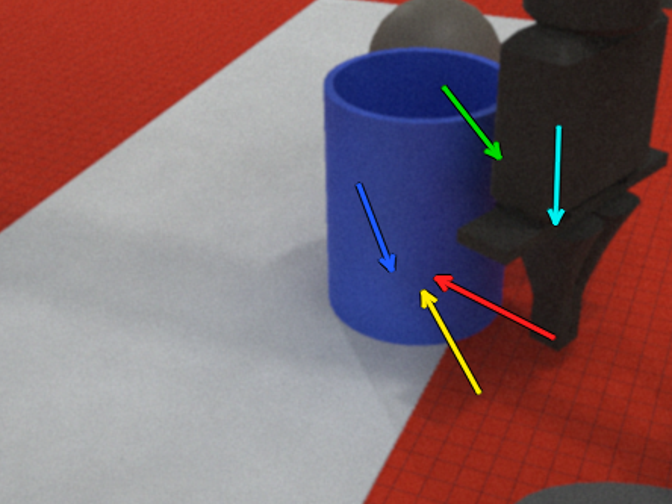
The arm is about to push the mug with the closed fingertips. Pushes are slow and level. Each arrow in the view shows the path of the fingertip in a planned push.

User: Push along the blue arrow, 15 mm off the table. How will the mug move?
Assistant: It slides, and turns counterclockwise by about 50° (seen from above).
